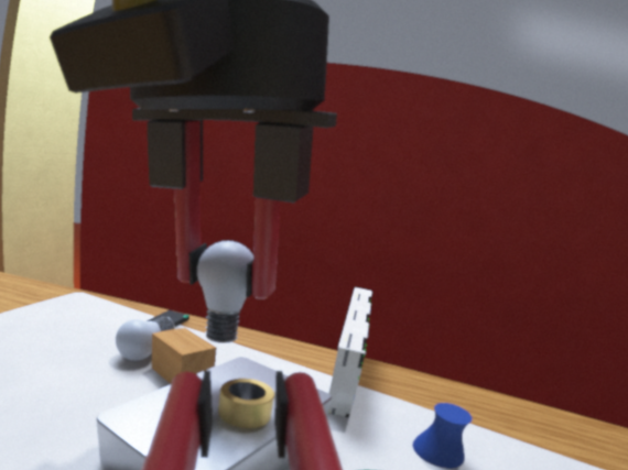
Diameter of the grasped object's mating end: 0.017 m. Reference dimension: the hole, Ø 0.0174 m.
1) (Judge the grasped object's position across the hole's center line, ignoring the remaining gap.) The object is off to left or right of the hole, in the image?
Left

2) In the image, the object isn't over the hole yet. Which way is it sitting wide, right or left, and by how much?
Left, 16 mm

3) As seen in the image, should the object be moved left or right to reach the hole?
Right

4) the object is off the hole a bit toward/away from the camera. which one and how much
away, 33 mm

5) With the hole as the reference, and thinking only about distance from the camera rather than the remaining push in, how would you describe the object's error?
Further from the camera than the target
